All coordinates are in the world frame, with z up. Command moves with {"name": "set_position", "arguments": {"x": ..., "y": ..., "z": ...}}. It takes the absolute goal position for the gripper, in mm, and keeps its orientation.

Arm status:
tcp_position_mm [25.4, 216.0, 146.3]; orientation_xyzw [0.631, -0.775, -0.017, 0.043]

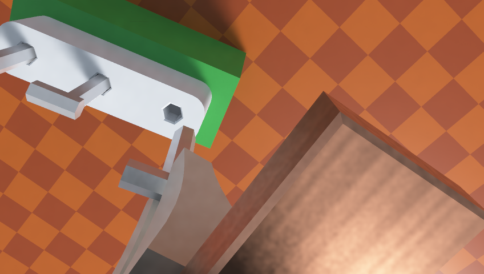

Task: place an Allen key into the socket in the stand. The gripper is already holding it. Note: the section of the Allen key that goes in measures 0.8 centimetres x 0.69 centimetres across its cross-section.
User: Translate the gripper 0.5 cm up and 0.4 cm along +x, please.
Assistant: {"name": "set_position", "arguments": {"x": 29.4, "y": 216.0, "z": 151.3}}
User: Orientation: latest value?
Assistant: [0.631, -0.775, -0.017, 0.043]
